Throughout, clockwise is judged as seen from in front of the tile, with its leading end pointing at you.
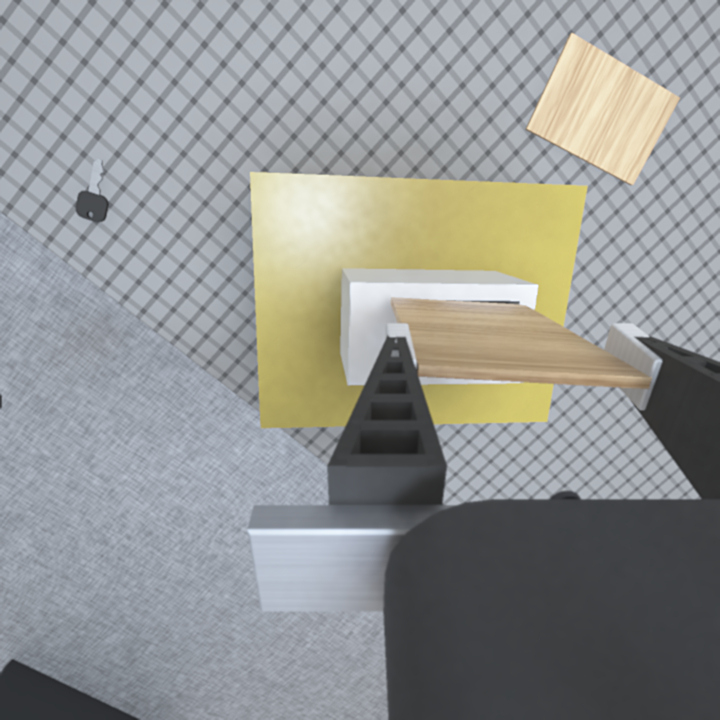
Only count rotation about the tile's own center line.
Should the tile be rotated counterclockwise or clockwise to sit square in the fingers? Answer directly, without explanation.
Clockwise
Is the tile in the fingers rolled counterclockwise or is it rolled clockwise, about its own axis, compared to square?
Counterclockwise
